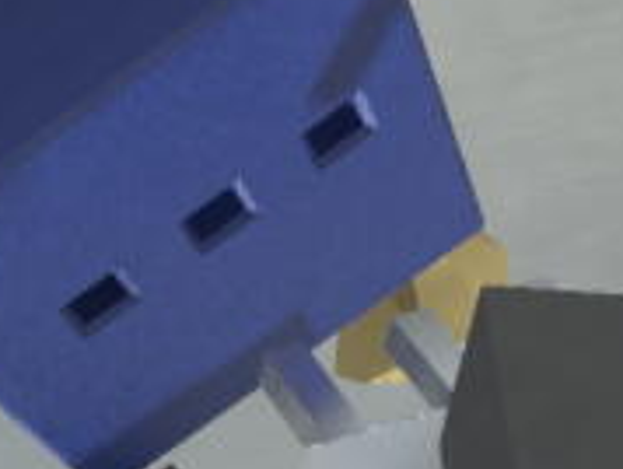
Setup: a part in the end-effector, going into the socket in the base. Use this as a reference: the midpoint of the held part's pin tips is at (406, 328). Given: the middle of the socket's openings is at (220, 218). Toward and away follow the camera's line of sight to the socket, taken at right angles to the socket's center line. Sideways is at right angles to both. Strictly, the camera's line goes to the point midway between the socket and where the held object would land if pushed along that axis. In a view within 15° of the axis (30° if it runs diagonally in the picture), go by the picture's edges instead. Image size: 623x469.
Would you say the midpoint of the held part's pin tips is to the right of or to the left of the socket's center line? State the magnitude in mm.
6.6 mm right
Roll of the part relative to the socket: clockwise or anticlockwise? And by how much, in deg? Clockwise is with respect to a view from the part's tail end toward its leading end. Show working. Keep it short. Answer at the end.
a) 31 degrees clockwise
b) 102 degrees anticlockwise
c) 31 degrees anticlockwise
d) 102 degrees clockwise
Across its leading end, its midline runs from (261, 367) to (542, 291)
Matched to the socket, that would run from (272, 421) to (542, 233)
So it's rolled about 31° clockwise
Answer: a
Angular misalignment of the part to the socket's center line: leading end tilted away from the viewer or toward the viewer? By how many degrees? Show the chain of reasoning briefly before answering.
Leading end at (406, 328)
10 mm back along its center line: (471, 407)
If it were straight, that would be at (476, 415)
The difference has a component of 7.8 px toward the viewer
At about 4.82 px/mm, that's 7.8 / 4.82 = 1.6 mm
Its tail end leans asin(1.6 / 10) = 9° that way, so its leading end points away from the viewer
Answer: 9 degrees away
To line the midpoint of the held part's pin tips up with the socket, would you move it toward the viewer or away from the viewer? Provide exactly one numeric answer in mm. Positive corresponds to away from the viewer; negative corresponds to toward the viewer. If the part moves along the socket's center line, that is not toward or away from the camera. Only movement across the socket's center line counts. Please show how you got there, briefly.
Leading end at (406, 328), socket at (220, 218)
Gap along the axis ≈ 11.9 mm
Pushed straight in, it lands at (330, 233)
Its miss has a component of 79.4 px away from the viewer
Scale that way ≈ 6.21 px/mm
Offset = 79.4 / 6.21 = 12.8 mm
Answer: -12.8
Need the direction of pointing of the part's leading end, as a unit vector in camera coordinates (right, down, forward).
[-0.39, -0.64, 0.66]
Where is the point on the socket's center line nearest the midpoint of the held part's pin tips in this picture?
(296, 320)
